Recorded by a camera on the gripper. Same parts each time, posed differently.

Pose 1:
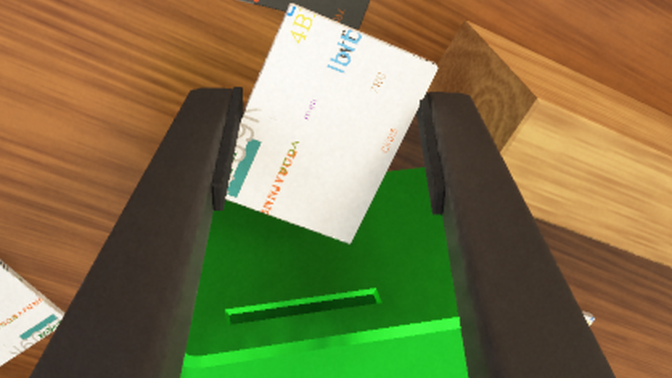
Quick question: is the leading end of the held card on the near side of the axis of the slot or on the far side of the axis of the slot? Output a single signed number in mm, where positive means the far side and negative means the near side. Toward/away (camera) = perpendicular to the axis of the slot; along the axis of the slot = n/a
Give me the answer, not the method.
4.1
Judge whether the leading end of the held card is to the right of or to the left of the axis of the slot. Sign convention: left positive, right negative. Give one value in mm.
3.6
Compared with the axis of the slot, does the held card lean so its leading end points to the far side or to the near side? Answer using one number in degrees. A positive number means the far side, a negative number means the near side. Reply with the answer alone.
-11.3
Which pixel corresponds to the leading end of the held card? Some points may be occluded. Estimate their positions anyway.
[280, 216]
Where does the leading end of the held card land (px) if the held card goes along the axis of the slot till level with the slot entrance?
[281, 289]

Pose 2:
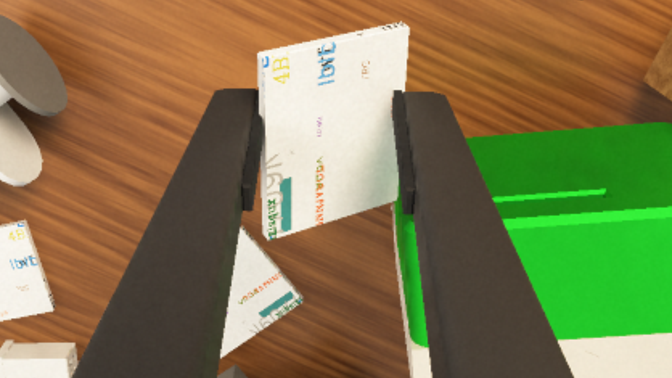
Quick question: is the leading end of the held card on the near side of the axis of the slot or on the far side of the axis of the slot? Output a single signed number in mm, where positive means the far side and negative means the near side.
-5.9
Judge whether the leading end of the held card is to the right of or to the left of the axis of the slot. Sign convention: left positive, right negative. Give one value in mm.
32.8
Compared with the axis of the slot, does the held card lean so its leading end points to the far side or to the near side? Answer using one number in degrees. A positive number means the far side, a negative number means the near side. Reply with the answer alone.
13.4
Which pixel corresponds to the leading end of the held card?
[331, 217]
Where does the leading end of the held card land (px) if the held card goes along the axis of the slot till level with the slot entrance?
[332, 221]

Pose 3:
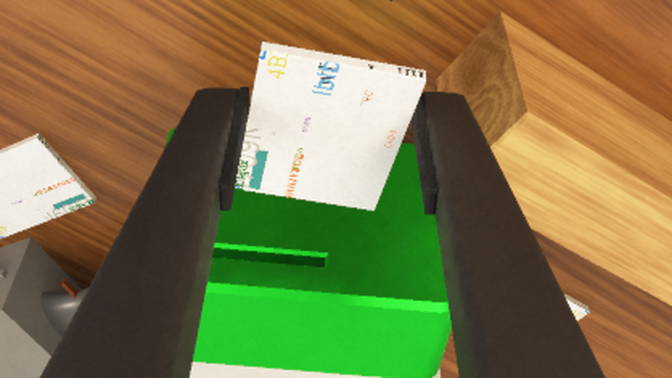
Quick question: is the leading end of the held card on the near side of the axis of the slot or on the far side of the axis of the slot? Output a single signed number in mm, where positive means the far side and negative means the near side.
0.0
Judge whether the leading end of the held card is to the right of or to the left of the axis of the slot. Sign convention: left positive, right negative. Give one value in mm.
-7.1
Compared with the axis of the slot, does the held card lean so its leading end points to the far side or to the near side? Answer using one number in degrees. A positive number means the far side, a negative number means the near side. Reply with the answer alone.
8.8
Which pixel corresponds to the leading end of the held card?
[305, 195]
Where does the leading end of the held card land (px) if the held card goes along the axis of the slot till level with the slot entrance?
[297, 257]
